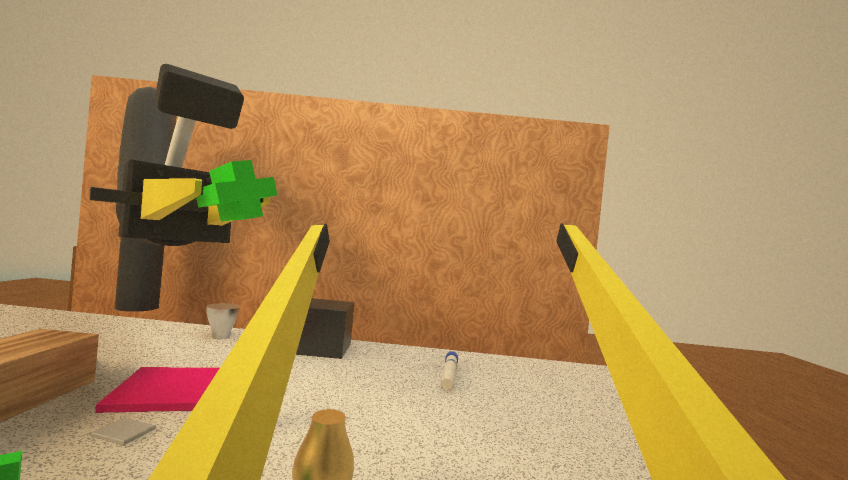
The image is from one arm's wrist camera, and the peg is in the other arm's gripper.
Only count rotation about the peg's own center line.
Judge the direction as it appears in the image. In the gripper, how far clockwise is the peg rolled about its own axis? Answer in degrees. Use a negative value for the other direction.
-16
